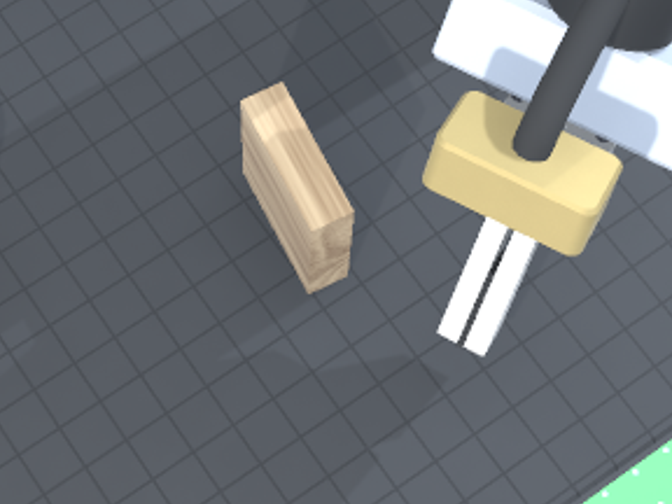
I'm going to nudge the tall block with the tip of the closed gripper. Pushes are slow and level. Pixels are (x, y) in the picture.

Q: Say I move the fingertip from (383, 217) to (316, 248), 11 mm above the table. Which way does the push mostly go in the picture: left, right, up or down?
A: left

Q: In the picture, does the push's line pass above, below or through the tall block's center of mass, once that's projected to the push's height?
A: Below it

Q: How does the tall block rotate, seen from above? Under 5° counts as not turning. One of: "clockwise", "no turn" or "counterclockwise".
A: clockwise
